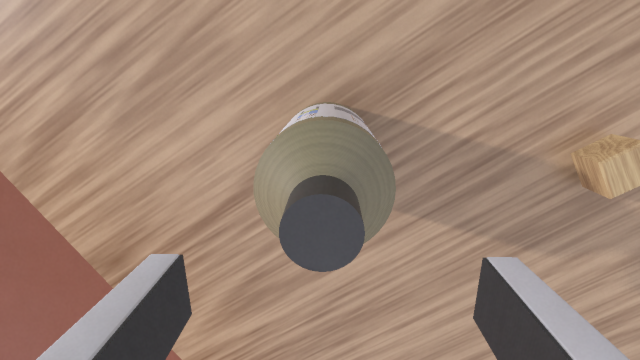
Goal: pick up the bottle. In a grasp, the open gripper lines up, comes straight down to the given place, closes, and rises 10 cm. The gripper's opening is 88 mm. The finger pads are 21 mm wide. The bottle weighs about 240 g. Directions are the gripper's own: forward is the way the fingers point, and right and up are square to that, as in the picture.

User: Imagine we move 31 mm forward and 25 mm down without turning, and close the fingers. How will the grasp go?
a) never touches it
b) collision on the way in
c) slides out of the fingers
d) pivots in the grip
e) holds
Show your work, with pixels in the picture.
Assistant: Open fingertips: [225, 291] and [435, 294]
Their height above the table: 116 mm
Way in: clear.
Between the pads: nothing. They close 13 mm to the side of it.
Answer: a
